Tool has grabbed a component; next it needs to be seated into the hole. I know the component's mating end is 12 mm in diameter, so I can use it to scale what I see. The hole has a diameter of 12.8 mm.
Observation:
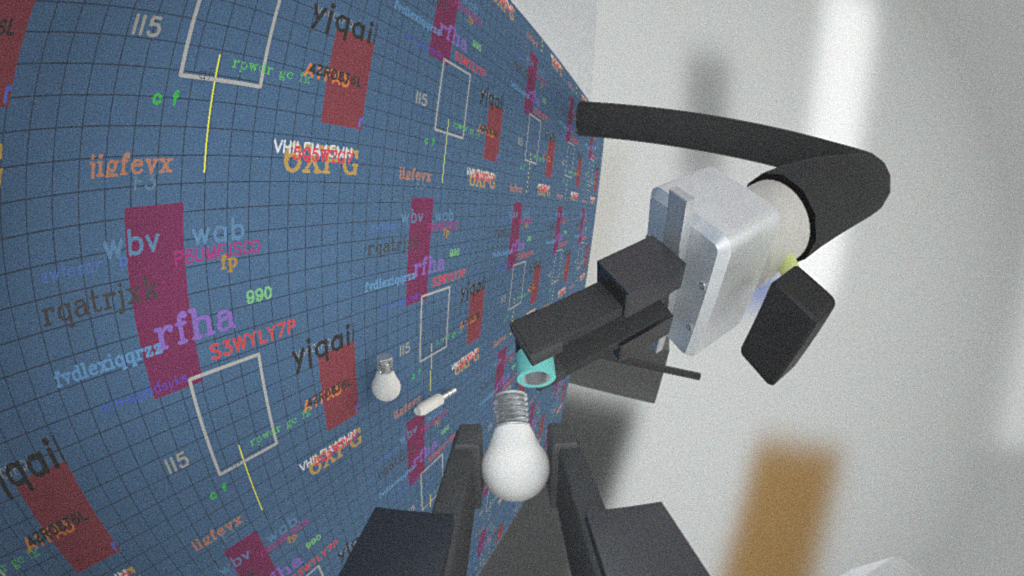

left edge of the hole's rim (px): x=522, y=379
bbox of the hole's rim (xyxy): [522, 371, 550, 385]
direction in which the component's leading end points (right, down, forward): [-0.06, -0.79, 0.60]
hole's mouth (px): x=536, y=378
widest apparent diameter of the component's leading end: 33 px
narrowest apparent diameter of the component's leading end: 11 px

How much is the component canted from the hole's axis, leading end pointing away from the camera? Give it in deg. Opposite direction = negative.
-7

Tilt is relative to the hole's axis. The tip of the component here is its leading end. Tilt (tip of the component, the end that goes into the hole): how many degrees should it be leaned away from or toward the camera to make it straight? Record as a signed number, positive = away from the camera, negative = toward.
7°
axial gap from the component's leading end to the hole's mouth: 26.7 mm
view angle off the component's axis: 70°
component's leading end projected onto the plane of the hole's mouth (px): x=507, y=334
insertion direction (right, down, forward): [-0.03, -0.72, 0.70]
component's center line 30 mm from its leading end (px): x=516, y=481

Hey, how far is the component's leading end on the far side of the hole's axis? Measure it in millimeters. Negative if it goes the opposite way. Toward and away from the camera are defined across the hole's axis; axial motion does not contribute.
-36.5

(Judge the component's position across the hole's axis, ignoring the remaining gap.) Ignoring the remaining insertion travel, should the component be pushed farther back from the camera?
Yes.
